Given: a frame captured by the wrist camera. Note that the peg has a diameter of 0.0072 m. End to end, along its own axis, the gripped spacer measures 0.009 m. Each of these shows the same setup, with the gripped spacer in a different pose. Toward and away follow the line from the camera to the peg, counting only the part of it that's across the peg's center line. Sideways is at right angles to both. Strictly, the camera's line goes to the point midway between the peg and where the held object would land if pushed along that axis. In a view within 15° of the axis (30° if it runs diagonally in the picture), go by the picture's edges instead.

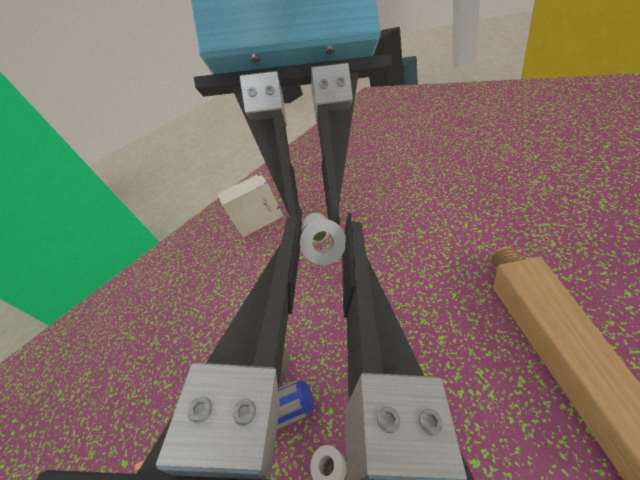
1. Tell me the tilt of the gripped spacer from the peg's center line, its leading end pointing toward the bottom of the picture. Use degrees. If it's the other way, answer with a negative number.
0

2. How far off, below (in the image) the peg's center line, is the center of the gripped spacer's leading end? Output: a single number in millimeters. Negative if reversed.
+2.8

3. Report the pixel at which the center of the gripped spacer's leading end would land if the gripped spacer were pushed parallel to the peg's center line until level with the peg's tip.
(321, 239)

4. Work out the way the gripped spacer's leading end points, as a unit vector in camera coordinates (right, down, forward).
[-0.09, -0.09, 0.99]

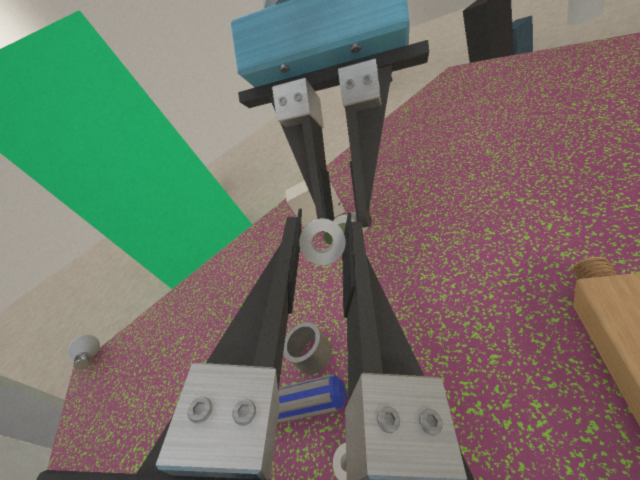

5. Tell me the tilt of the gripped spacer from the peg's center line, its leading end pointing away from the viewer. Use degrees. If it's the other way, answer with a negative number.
+15

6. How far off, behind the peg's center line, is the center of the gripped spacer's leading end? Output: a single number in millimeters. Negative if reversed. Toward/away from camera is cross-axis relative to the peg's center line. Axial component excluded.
+2.4

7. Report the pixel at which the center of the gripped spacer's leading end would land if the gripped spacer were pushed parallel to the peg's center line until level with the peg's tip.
(325, 238)

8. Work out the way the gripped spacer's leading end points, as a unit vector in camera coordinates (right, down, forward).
[-0.03, -0.09, 1.00]

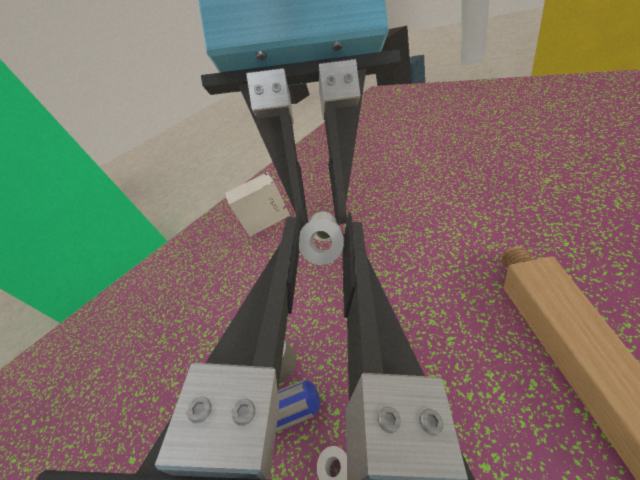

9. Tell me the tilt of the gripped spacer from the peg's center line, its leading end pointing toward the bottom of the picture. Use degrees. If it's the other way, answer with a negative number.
+1

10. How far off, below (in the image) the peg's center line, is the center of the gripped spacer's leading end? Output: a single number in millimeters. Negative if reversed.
+3.7

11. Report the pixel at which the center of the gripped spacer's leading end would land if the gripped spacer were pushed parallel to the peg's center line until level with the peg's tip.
(323, 239)

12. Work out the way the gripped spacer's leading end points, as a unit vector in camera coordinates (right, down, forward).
[0.11, -0.06, 0.99]

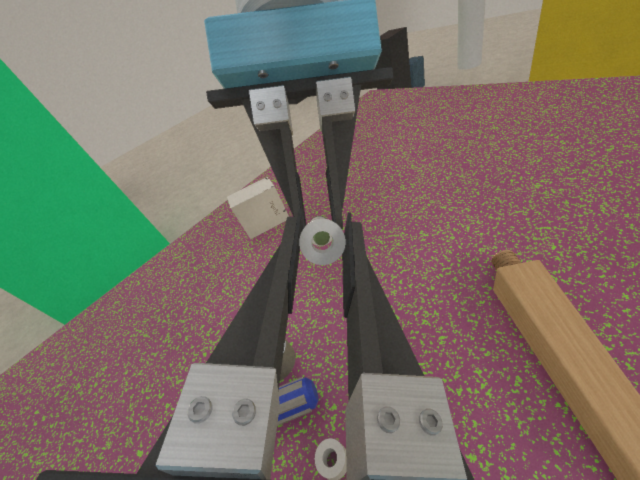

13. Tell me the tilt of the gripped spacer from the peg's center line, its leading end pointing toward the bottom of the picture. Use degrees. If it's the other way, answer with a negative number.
0

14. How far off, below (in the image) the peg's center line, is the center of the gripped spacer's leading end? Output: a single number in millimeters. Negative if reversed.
0.0

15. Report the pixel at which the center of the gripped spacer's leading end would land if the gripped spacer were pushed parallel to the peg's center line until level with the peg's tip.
(321, 237)

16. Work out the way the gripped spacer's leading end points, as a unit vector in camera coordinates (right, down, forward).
[-0.03, -0.09, 1.00]

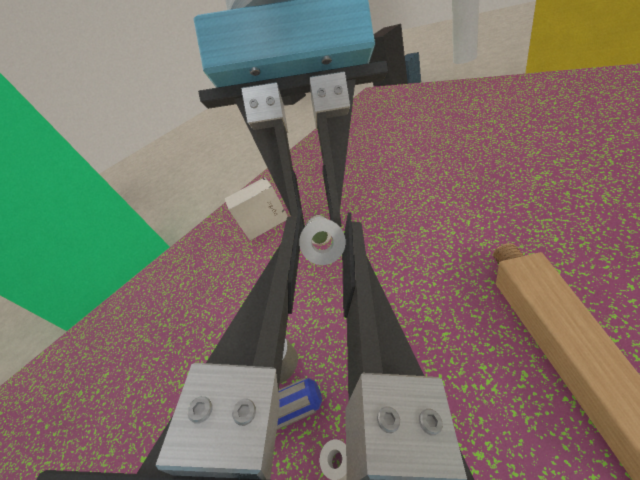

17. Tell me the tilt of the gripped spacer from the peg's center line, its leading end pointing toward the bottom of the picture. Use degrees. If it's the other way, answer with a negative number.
0

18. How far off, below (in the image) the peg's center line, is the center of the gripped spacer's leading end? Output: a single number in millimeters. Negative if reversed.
+1.0

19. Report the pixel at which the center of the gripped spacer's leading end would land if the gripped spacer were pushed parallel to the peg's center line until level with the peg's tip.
(321, 237)

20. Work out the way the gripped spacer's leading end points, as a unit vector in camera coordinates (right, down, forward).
[-0.03, -0.09, 1.00]

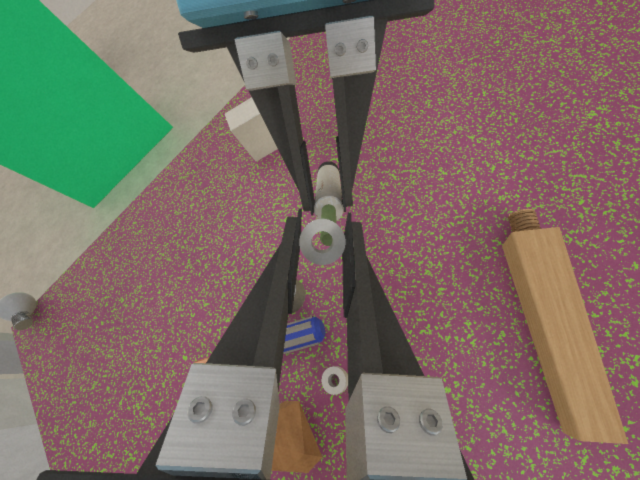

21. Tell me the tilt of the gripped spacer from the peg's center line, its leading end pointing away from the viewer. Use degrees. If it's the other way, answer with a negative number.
+24

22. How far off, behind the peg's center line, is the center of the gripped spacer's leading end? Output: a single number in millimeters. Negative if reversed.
-2.1

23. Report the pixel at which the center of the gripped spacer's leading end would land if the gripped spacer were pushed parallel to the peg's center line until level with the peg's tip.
(322, 234)

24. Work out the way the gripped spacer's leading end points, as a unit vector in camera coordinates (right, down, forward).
[-0.03, -0.09, 1.00]

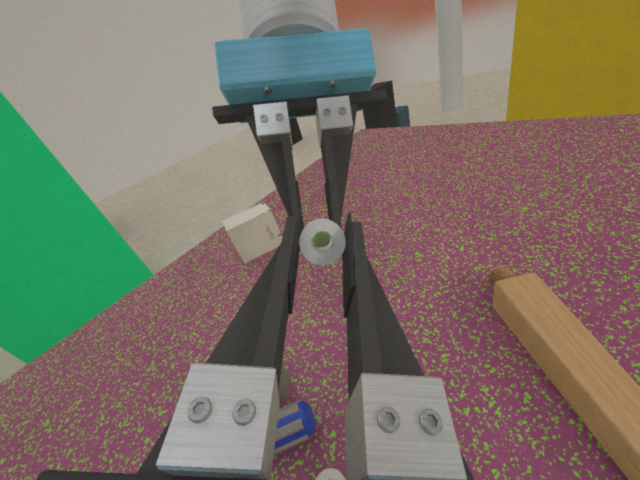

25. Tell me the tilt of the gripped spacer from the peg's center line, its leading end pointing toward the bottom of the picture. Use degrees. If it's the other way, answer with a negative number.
-8

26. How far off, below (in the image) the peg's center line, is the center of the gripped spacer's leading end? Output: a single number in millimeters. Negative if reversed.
+1.0

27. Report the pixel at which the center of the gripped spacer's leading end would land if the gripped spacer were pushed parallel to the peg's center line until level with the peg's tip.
(320, 240)

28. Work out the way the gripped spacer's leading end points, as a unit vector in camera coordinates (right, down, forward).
[-0.03, -0.09, 1.00]

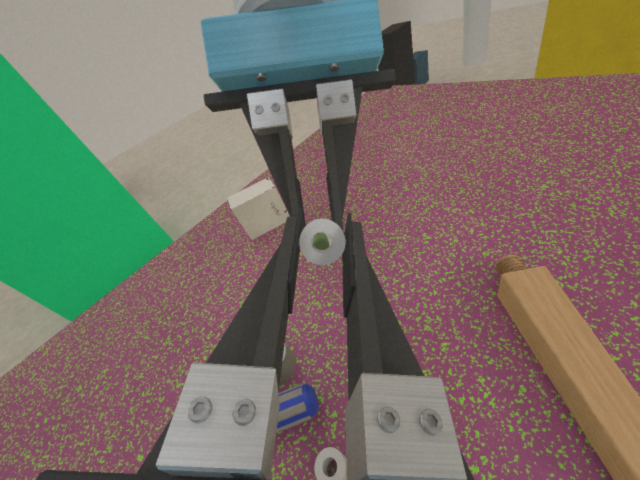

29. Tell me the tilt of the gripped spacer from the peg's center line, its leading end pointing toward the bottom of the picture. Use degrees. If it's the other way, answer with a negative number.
+1

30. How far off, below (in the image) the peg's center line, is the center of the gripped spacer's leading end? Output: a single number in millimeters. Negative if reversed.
-3.7

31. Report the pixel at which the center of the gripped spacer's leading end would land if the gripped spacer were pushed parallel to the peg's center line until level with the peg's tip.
(321, 238)

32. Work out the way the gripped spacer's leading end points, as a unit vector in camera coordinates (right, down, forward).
[-0.03, -0.09, 1.00]
